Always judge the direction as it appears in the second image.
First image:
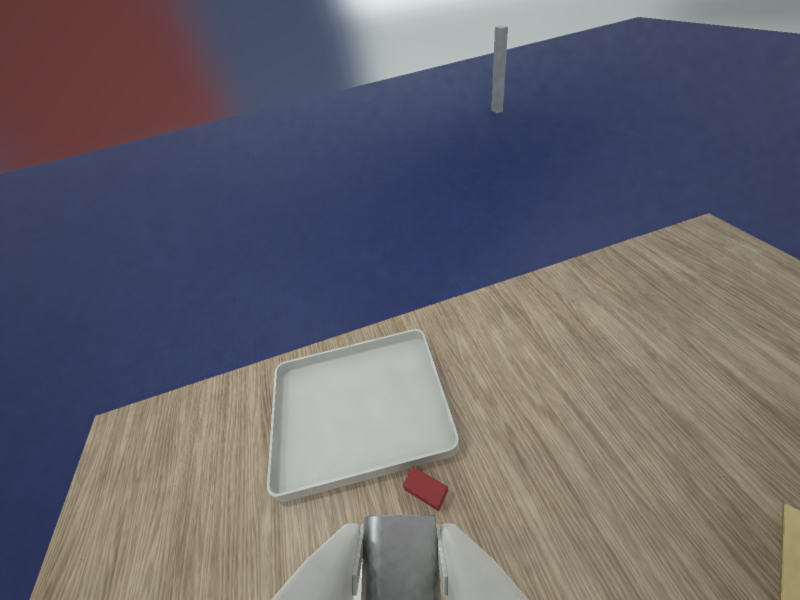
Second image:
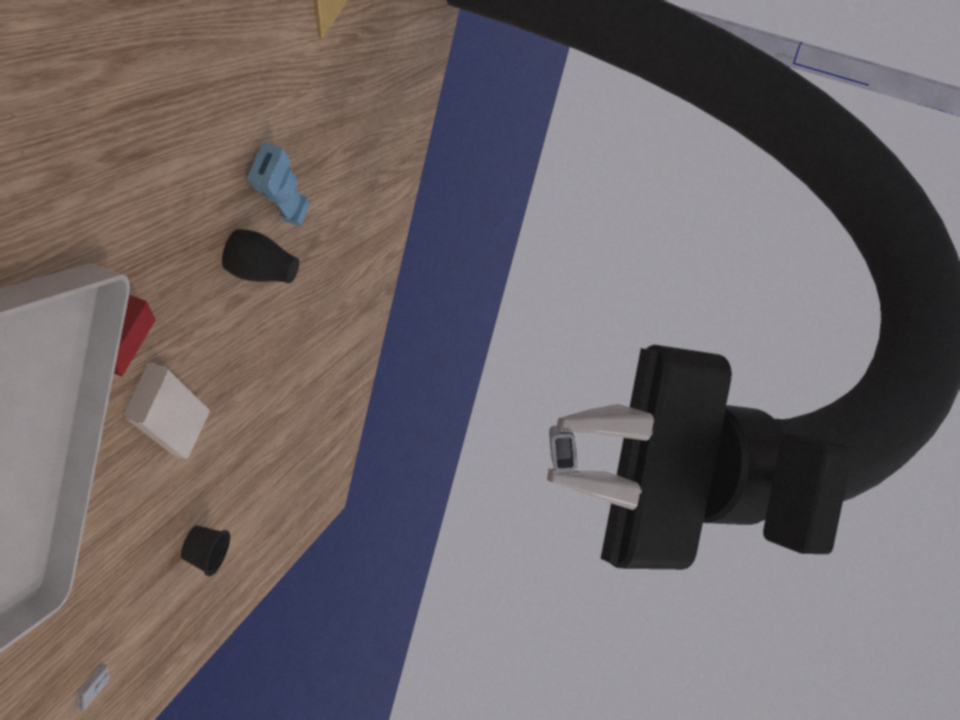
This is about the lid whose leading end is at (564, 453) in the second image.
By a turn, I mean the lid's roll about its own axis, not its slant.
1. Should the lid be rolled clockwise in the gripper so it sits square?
Yes
